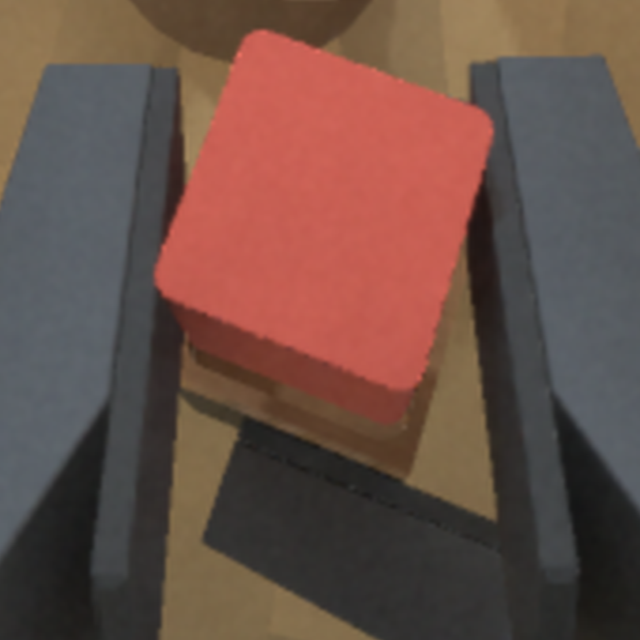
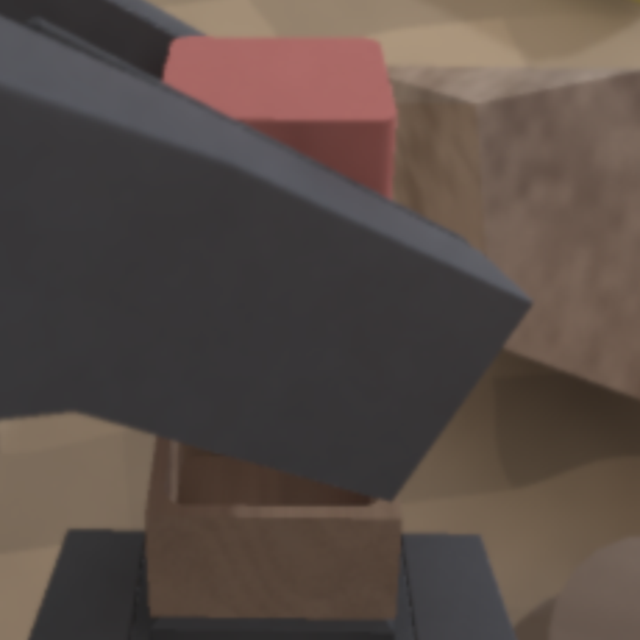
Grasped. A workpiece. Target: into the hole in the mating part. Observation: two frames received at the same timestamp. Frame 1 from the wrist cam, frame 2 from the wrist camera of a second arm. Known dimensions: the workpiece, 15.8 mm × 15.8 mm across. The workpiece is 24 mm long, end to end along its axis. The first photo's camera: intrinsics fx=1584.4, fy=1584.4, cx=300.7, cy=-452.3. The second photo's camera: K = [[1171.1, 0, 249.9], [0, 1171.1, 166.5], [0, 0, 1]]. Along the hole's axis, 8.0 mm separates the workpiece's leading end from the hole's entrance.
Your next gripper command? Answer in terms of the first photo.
It's lined up and straight, so guide it straight in.

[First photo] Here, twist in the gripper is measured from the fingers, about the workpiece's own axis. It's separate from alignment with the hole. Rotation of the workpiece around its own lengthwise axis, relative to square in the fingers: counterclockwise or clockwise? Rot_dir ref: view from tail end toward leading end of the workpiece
Clockwise
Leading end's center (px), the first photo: (327, 266)
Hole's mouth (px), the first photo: (327, 281)
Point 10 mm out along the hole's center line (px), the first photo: (326, 260)
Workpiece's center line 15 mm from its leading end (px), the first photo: (327, 227)
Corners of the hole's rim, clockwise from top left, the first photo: (261, 130), (469, 209), (399, 449), (178, 357)
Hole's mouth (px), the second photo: (273, 434)
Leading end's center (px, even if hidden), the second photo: (273, 354)
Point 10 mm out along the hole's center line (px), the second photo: (274, 332)
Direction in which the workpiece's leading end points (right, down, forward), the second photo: [0.00, 0.90, 0.44]
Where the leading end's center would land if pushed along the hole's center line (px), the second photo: (272, 435)
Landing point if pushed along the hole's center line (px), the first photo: (327, 283)
